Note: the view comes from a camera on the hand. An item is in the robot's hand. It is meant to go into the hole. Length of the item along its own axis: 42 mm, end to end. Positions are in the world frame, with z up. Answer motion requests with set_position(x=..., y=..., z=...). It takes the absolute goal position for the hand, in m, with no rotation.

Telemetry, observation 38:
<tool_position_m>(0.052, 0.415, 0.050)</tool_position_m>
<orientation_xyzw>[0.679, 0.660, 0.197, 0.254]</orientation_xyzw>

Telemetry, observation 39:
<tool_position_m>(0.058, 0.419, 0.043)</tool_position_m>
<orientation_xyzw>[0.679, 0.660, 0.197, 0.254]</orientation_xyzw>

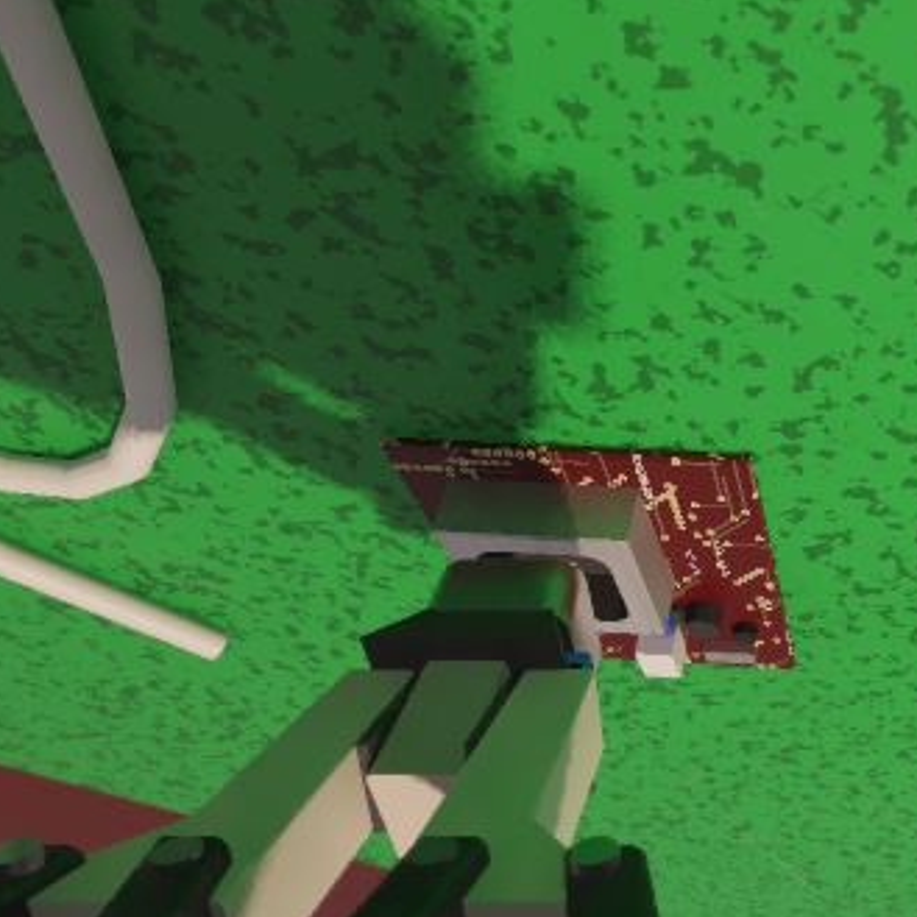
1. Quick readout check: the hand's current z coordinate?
0.043
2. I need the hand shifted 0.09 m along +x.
set_position(x=0.148, y=0.419, z=0.043)
